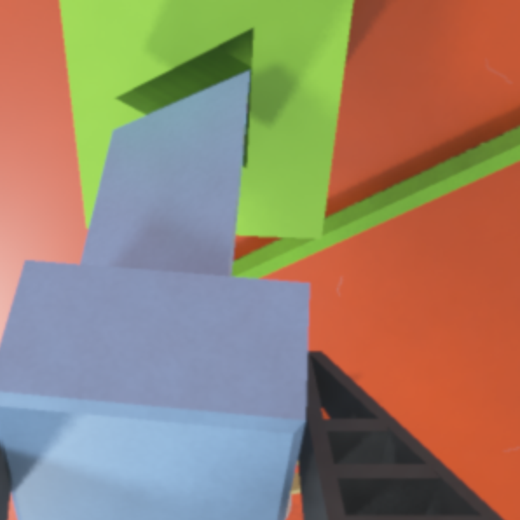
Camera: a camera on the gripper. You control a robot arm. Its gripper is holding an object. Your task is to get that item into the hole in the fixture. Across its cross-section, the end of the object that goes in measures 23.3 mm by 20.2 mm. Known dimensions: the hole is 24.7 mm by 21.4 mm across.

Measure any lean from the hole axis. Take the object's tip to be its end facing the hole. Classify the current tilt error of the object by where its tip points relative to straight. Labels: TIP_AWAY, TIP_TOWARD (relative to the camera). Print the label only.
TIP_TOWARD
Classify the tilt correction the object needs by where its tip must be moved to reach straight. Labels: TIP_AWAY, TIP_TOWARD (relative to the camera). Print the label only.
TIP_AWAY
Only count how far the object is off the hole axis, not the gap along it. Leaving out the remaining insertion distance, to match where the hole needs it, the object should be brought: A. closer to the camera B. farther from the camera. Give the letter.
A
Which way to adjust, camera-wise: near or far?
Near.
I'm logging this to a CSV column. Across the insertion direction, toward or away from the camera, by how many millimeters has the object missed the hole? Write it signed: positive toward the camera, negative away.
-1.4
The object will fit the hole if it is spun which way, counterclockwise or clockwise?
counterclockwise
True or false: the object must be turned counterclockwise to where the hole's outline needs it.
True
